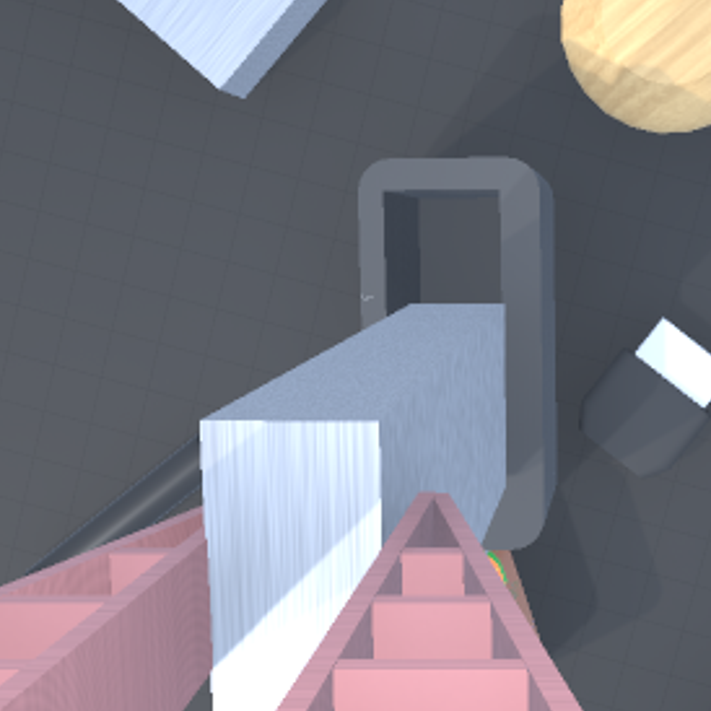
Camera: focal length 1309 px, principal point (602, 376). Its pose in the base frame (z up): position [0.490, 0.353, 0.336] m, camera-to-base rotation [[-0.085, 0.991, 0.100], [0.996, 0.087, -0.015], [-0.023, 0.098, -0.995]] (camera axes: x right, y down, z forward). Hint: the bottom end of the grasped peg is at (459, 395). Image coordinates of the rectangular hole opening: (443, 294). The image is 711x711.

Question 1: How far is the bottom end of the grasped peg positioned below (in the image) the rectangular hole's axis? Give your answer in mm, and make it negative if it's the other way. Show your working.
Tip at (459, 395), rectangular hole at (443, 294)
Gap along the axis ≈ 3.1 mm
Pushed straight in, it lands at (461, 393)
Its miss has a component of 98.7 px toward the bottom of the picture
Scale that way ≈ 4.55 px/mm
Offset = 98.7 / 4.55 = 21.7 mm
So: 21.7

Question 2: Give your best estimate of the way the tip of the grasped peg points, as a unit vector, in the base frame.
[-0.05, 0.00, -1.00]

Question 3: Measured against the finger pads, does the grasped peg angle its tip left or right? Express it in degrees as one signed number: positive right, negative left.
1

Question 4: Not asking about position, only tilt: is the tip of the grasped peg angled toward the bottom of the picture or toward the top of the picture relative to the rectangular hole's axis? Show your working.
Tip at (459, 395)
50 mm back along its center line: (422, 440)
If it were straight, that would be at (423, 426)
The difference has a component of 14.0 px toward the bottom of the picture
At about 5.51 px/mm, that's 14.0 / 5.51 = 2.5 mm
Its rear end leans asin(2.5 / 50) = 3° that way, so its tip points toward the top of the picture
So: Up

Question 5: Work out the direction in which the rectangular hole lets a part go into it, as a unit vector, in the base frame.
[0.00, 0.00, -1.00]

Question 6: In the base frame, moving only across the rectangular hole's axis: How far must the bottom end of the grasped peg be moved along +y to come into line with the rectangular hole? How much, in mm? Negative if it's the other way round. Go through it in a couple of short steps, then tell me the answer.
Move right ≈ -3.7 mm, along [-0.09, 1.00, 0.00]
Move toward the bottom of the picture ≈ -21.7 mm, along [1.00, 0.09, 0.00]
y: -3.7 × 1.0 + -21.7 × 0.09 = -5.7 mm
So: -5.7

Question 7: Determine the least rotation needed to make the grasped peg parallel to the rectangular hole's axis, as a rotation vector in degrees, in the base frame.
[0, -3, 0]

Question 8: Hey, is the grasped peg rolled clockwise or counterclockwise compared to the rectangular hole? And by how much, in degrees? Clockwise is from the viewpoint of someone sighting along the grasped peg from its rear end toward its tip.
1° clockwise

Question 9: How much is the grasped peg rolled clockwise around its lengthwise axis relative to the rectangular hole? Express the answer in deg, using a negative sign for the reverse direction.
1
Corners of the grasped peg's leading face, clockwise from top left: (412, 303), (504, 303), (506, 485), (415, 484)
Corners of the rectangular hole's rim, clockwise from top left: (382, 190), (499, 189), (503, 397), (388, 398)
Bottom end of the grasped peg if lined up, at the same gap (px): (441, 295)
